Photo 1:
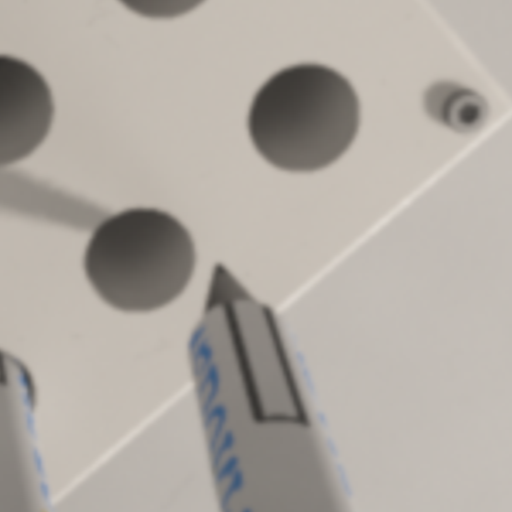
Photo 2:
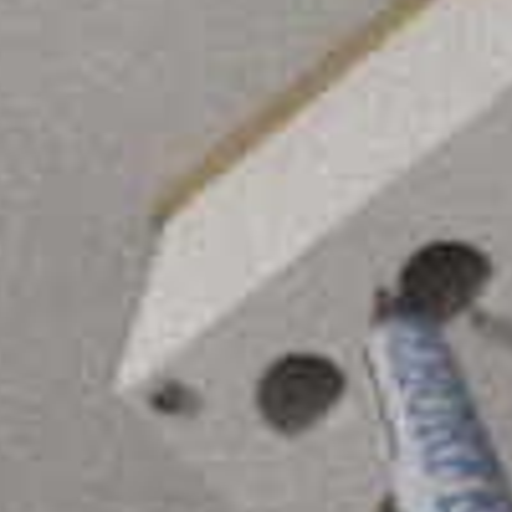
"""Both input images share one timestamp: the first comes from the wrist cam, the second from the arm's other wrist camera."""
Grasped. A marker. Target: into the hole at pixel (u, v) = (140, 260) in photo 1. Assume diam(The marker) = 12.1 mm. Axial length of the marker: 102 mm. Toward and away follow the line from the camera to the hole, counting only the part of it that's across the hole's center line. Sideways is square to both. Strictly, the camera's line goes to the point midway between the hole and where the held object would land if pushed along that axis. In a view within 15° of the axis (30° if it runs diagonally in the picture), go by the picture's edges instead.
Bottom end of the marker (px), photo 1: [218, 267]
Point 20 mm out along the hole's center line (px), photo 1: [170, 328]
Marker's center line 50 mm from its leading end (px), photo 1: [278, 480]
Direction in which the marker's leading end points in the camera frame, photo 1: [0.04, -0.25, 0.97]
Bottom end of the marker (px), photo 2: [380, 288]
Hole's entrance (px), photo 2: [447, 286]
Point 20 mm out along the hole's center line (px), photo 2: [460, 351]
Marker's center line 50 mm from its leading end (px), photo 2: [448, 479]
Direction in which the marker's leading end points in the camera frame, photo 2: [-0.02, -0.24, 0.97]
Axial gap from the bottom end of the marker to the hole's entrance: 2 mm
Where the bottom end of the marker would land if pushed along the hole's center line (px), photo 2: [379, 281]
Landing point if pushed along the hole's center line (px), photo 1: [214, 260]
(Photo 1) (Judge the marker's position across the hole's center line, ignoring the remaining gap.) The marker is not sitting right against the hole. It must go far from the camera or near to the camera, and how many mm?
Near to the camera, by 5 mm.
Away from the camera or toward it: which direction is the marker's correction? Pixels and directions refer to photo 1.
Toward the camera.
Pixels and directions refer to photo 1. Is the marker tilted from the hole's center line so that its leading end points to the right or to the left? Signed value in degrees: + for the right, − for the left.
6
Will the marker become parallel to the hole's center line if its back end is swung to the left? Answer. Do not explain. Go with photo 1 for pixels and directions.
No
